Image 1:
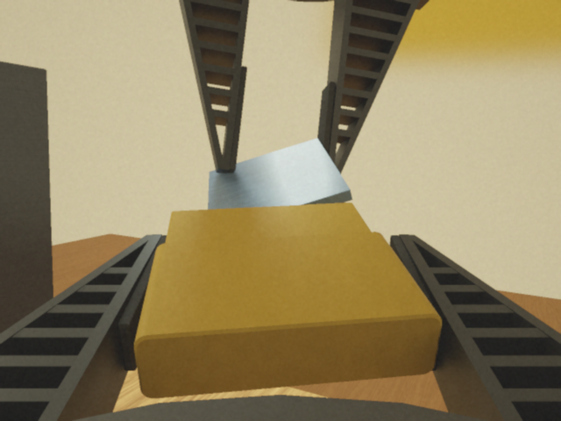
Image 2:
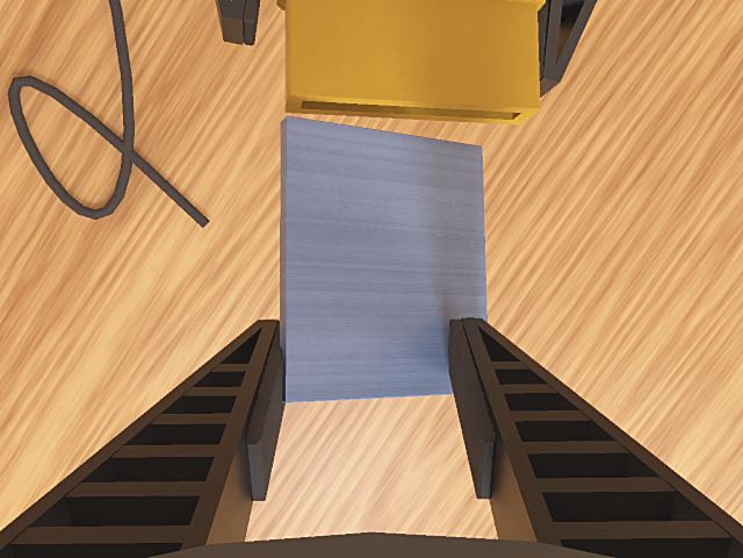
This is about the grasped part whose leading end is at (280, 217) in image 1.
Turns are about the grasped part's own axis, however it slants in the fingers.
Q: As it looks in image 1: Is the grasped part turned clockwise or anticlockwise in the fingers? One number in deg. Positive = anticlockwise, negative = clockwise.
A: 26

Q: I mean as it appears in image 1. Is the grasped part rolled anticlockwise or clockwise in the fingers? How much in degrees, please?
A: anticlockwise, 26°

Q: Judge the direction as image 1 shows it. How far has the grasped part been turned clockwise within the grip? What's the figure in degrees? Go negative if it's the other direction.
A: -26

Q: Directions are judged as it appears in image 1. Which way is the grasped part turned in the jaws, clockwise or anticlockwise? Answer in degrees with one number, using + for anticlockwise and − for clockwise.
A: 26
